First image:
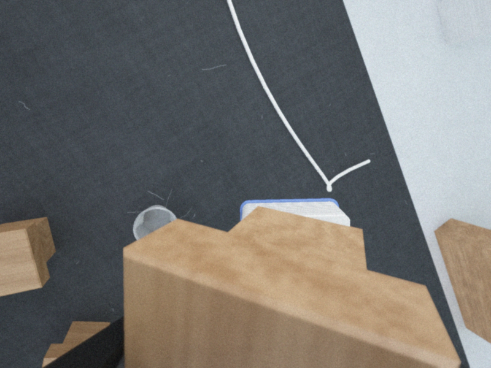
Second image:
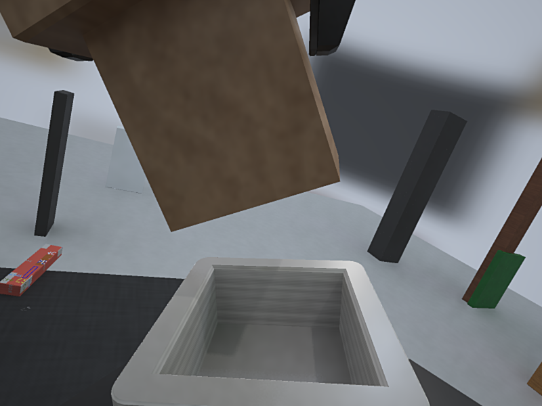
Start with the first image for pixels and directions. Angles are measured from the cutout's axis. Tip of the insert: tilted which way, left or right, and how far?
18° to the right
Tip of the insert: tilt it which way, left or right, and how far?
18° to the left
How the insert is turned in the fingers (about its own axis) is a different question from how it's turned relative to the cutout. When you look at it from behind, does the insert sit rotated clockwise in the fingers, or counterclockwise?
clockwise
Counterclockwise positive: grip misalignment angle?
-7°
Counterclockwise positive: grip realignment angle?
+7°
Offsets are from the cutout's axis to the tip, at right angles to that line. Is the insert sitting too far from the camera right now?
No
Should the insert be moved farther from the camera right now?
Yes
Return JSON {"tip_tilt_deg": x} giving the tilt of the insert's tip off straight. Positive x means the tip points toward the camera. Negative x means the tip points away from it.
{"tip_tilt_deg": -7}
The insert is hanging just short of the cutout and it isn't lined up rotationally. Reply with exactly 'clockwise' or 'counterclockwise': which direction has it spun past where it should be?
clockwise
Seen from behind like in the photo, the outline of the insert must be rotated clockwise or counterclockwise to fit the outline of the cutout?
counterclockwise
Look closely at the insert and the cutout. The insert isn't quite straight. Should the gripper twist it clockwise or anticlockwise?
anticlockwise
